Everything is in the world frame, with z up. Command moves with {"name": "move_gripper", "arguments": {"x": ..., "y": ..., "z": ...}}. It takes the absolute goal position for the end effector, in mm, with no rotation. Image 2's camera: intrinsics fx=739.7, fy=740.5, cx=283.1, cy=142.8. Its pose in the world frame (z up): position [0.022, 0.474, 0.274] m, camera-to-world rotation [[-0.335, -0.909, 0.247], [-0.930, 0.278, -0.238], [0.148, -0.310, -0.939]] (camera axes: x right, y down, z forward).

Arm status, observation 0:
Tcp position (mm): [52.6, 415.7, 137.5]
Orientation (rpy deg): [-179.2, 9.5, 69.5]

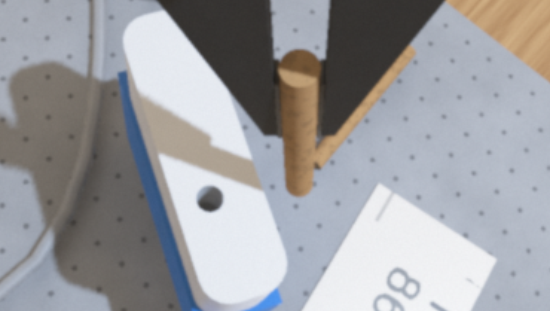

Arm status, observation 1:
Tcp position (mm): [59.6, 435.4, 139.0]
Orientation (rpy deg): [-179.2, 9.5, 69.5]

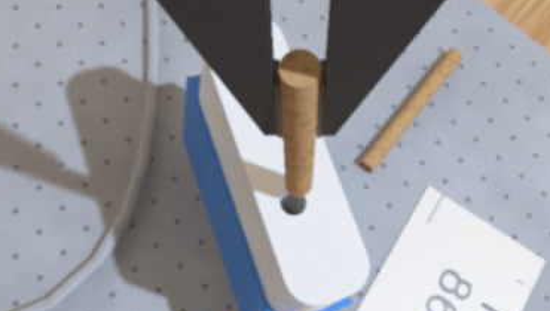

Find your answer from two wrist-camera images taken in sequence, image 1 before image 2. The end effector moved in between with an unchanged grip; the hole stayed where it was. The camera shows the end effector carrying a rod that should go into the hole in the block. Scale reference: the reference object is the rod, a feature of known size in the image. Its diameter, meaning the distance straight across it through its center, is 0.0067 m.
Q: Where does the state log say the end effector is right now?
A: [59.6, 435.4, 139.0]
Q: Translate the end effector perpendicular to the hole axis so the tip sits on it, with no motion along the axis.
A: {"name": "move_gripper", "arguments": {"x": 57.1, "y": 436.4, "z": 139.0}}
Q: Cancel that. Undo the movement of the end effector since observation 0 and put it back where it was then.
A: {"name": "move_gripper", "arguments": {"x": 52.6, "y": 415.7, "z": 137.5}}
